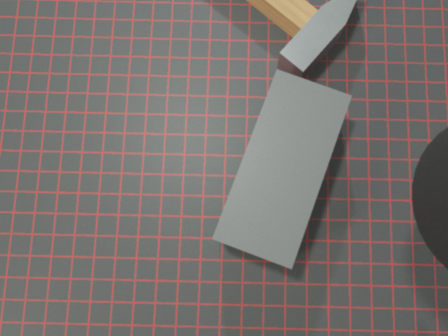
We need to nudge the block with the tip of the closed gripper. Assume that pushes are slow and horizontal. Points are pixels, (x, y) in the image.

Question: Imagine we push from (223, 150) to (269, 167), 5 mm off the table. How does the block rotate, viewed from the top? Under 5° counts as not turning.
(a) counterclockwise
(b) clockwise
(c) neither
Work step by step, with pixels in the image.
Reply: In the image, it goes mostly right.
The center of mass is at (281, 169).
The push's line passes through the center of mass.
Pushing right, through the center of mass, slides it with almost no turn.
Answer: c
